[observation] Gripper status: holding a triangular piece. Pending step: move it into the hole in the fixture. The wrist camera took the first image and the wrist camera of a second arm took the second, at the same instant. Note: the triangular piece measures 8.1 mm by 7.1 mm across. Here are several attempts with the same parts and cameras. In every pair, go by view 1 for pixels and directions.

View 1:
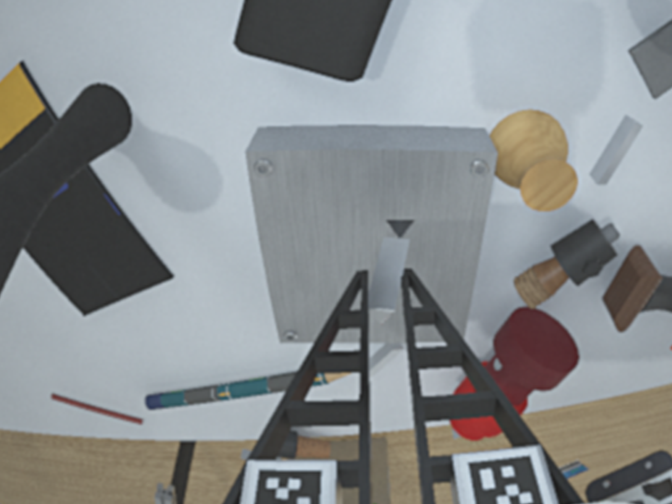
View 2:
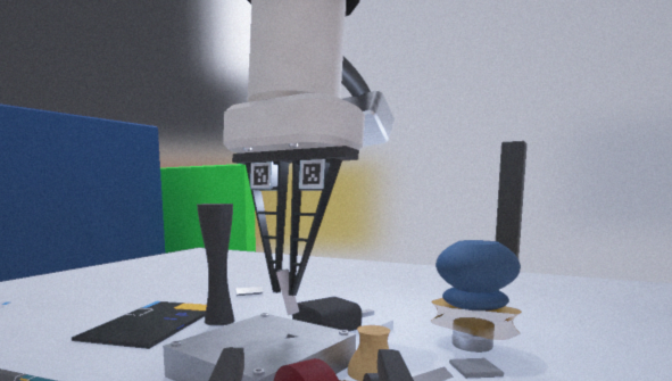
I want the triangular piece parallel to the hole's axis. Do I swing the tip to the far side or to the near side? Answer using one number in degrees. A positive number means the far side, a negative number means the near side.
5.8
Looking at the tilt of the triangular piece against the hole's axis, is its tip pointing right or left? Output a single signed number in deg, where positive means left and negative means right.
-12.3
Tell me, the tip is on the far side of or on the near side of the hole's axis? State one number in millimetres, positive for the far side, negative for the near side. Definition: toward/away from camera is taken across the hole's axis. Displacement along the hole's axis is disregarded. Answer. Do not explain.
-3.6
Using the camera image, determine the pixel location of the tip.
x=397, y=243
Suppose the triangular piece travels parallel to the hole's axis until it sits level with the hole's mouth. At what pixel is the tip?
x=395, y=218
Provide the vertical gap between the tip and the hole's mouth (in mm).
13.6 mm

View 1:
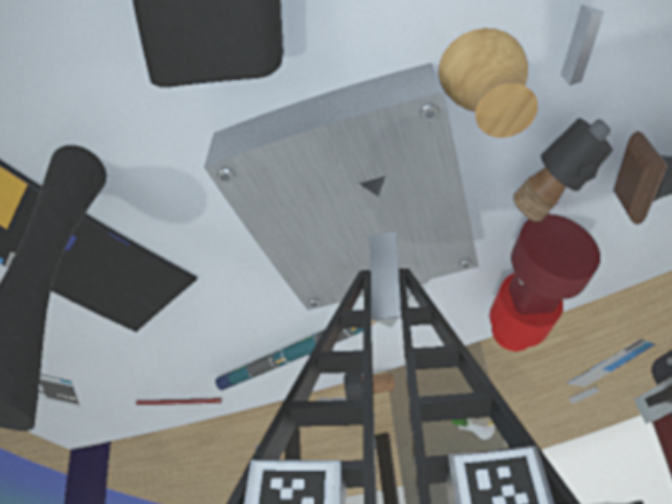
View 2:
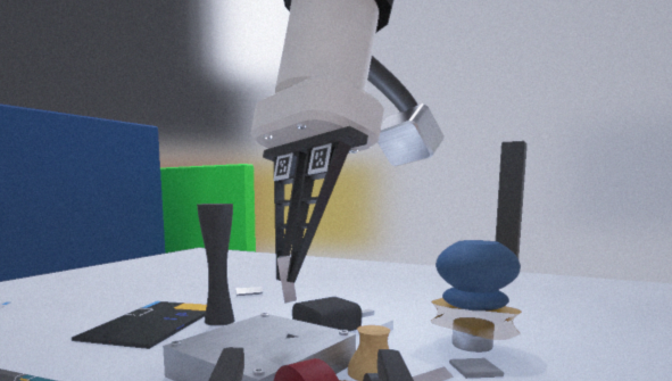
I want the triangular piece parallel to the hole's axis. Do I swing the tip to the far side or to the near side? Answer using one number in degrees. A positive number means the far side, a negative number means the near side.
7.1
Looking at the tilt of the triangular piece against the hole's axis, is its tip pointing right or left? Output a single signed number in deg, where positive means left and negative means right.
-4.4
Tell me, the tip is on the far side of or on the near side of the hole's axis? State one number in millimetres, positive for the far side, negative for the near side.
1.3
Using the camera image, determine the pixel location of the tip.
x=383, y=237
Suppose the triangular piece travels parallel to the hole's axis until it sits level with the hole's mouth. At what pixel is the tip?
x=376, y=188
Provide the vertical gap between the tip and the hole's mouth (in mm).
22.8 mm

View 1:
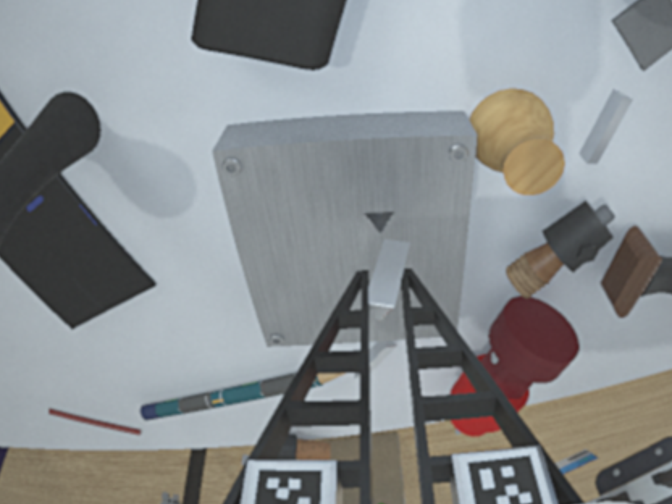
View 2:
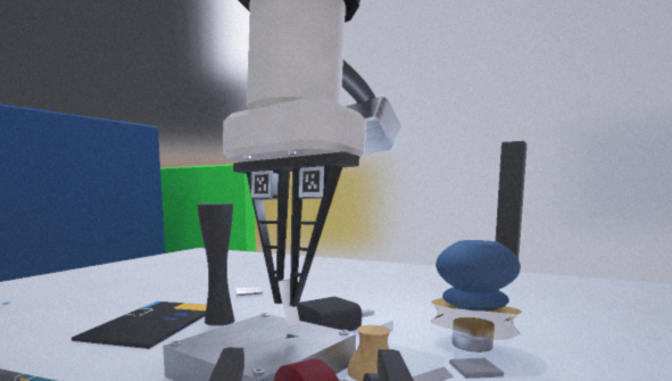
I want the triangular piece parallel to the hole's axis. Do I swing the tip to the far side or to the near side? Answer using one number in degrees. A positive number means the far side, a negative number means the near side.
-1.0
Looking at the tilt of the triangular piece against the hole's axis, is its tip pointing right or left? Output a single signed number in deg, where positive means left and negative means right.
-13.8
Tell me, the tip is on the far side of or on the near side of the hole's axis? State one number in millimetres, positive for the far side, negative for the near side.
4.4
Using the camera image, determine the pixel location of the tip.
x=397, y=246
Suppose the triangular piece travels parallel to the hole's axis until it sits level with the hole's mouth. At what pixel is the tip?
x=395, y=229
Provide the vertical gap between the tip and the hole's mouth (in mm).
8.8 mm

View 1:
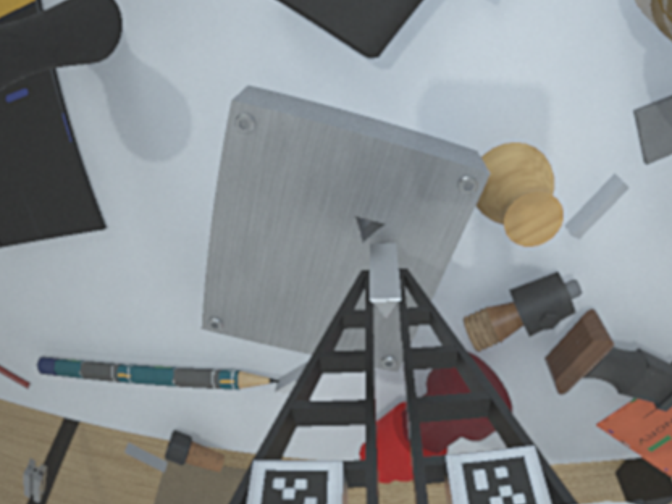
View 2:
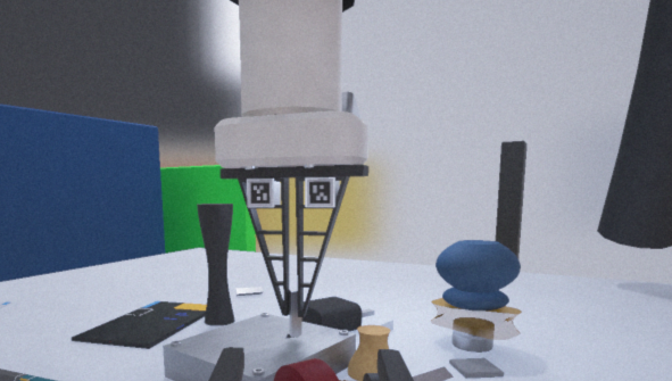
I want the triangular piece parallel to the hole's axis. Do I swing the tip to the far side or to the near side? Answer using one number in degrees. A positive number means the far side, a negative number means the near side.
0.0
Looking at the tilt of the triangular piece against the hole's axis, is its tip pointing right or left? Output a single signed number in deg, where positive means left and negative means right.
0.0
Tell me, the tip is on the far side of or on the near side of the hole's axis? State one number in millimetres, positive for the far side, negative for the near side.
6.3
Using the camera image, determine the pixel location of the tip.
x=383, y=249
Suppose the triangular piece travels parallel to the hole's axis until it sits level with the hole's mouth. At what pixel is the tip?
x=383, y=244
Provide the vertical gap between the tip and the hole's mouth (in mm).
2.7 mm

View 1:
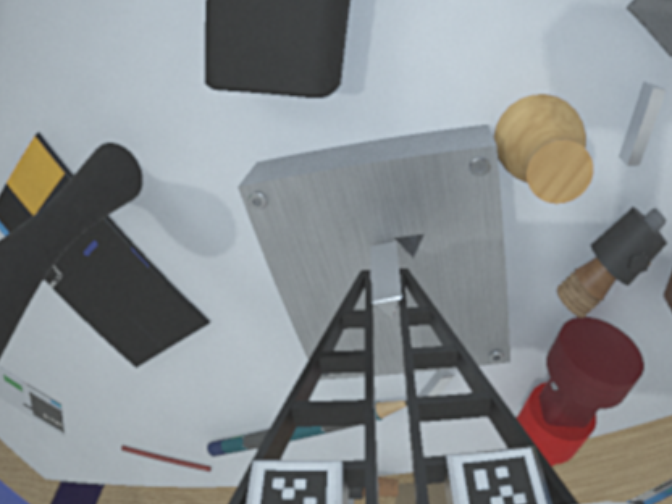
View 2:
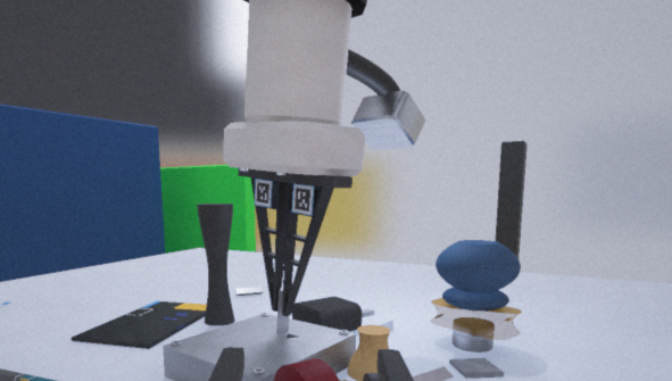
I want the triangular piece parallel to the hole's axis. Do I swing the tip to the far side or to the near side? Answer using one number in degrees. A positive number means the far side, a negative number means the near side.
-1.4
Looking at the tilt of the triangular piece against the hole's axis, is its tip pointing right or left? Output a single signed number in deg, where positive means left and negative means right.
5.6
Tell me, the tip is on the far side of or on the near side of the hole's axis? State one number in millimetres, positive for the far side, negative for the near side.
2.2
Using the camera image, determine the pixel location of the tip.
x=385, y=249
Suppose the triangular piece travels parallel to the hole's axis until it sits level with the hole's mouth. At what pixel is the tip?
x=385, y=247
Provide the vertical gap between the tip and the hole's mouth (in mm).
1.1 mm
